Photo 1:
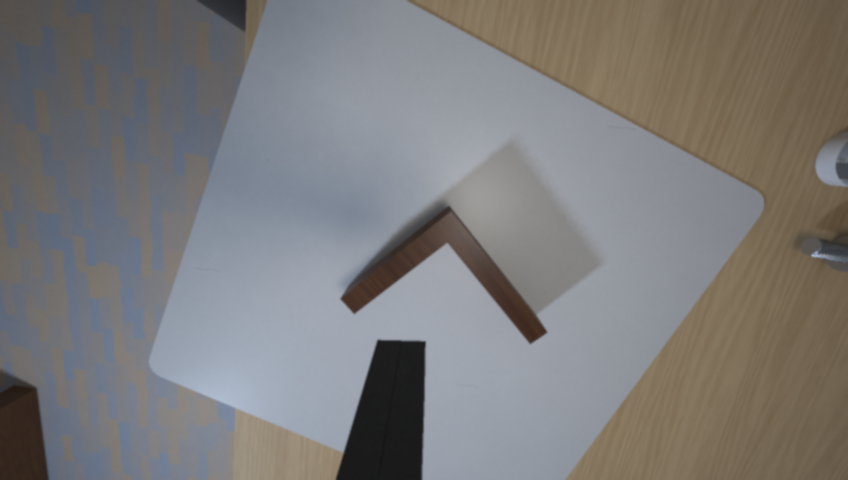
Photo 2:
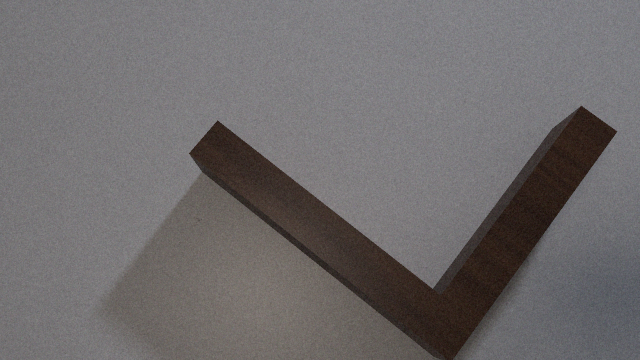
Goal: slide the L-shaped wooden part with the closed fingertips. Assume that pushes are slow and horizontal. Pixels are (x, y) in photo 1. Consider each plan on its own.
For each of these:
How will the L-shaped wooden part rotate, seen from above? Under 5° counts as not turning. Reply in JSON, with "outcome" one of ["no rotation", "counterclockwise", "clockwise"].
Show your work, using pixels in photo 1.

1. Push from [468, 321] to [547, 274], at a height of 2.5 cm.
Center of mass: [448, 270]
Looking along the push, its line passes 4.7 cm right of the center of mass.
Pushing on the right turns it counterclockwise.
Answer: {"outcome": "counterclockwise"}

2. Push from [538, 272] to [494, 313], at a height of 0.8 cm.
Center of mass: [448, 270]
Looking along the push, its line passes 6.2 cm left of the center of mass.
Pushing on the left turns it clockwise.
Answer: {"outcome": "clockwise"}

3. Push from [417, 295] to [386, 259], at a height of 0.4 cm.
Center of mass: [448, 270]
Looking along the push, its line passes 4.0 cm left of the center of mass.
Pushing on the left turns it clockwise.
Answer: {"outcome": "clockwise"}

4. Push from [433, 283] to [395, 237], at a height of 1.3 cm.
Center of mass: [448, 270]
Looking along the push, its line passes 1.9 cm left of the center of mass.
Pushing on the left turns it clockwise.
Answer: {"outcome": "clockwise"}

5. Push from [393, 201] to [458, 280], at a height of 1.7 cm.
Center of mass: [448, 270]
Looking along the push, its line passes 0.1 cm left of the center of mass.
That leaves almost no lever to turn it.
Answer: {"outcome": "no rotation"}

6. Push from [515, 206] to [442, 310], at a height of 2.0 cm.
Center of mass: [448, 270]
Looking along the push, its line passes 1.5 cm left of the center of mass.
Pushing on the left turns it clockwise.
Answer: {"outcome": "clockwise"}

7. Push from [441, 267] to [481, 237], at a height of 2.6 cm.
Center of mass: [448, 270]
Looking along the push, its line passes 0.8 cm left of the center of mass.
Pushing on the left turns it clockwise.
Answer: {"outcome": "clockwise"}

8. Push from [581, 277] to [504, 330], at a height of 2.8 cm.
Center of mass: [448, 270]
Looking along the push, its line passes 7.0 cm left of the center of mass.
Pushing on the left turns it clockwise.
Answer: {"outcome": "clockwise"}
